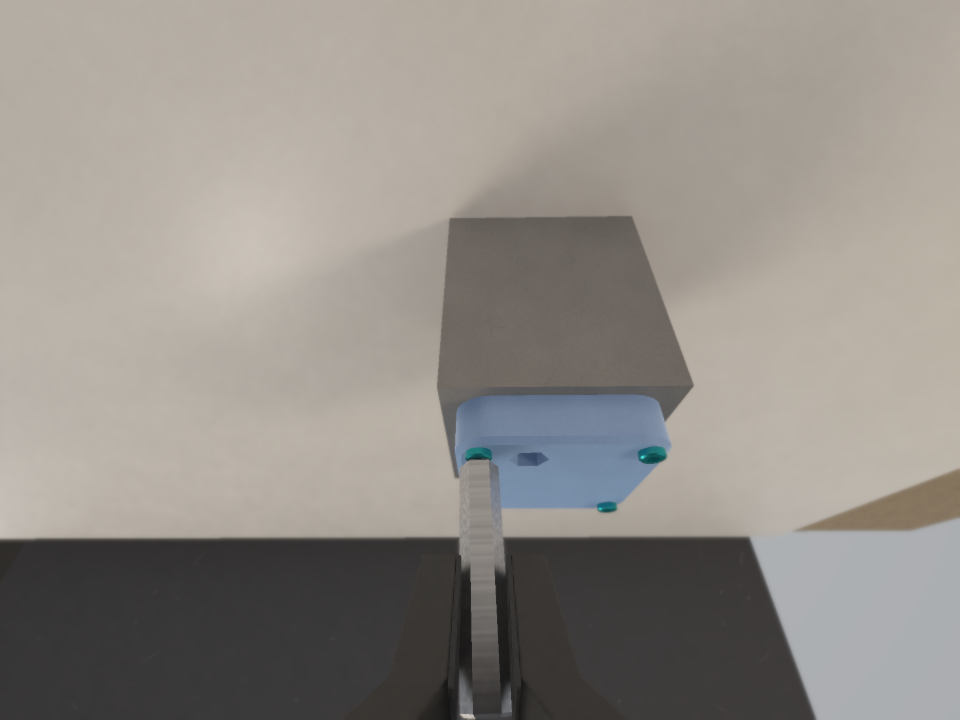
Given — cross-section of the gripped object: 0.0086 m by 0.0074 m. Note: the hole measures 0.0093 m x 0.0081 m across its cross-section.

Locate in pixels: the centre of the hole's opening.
(529, 459)
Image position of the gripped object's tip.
(478, 465)
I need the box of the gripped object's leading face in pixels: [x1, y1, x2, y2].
[463, 458, 494, 471]
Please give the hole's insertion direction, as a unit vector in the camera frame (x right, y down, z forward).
[0.00, -0.81, 0.58]
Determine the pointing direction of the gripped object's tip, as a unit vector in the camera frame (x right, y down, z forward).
[-0.03, -0.77, 0.63]
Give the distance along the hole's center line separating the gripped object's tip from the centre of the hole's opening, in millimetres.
2.3 mm
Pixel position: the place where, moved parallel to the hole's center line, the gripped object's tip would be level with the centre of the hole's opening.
(478, 455)
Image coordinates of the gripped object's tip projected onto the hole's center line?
(529, 469)
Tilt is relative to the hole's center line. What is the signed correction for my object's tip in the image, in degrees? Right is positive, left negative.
2°
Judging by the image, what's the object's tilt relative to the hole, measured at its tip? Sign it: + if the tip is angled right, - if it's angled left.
-2°
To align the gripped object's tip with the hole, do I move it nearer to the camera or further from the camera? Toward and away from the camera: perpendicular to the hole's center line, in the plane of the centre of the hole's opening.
further
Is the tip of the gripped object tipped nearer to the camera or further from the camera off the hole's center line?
further
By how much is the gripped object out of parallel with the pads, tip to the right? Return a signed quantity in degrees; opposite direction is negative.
-2
